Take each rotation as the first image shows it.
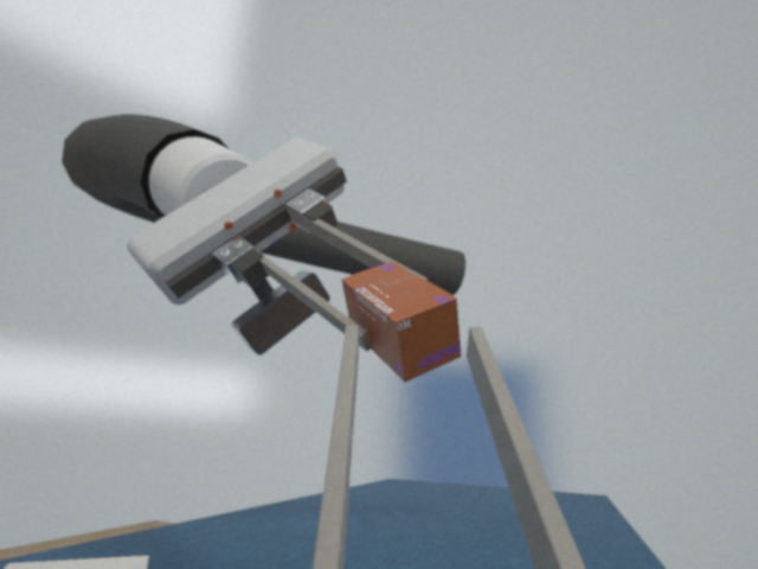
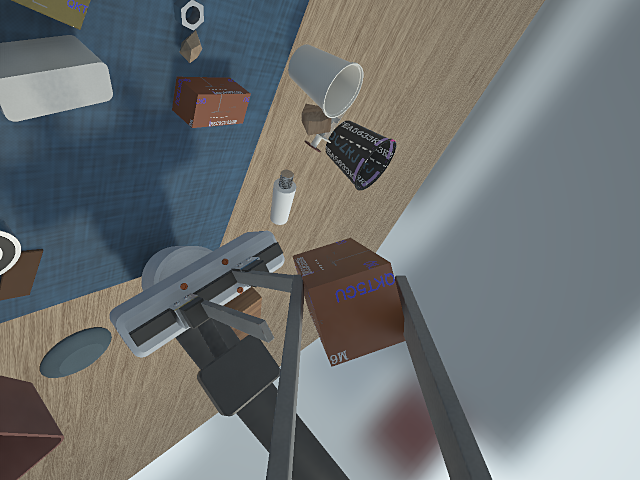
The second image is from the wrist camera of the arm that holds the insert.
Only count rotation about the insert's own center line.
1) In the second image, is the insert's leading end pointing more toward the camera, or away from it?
Away
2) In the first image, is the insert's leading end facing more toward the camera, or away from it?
Toward
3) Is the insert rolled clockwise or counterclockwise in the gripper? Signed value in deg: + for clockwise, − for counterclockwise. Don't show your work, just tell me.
+16
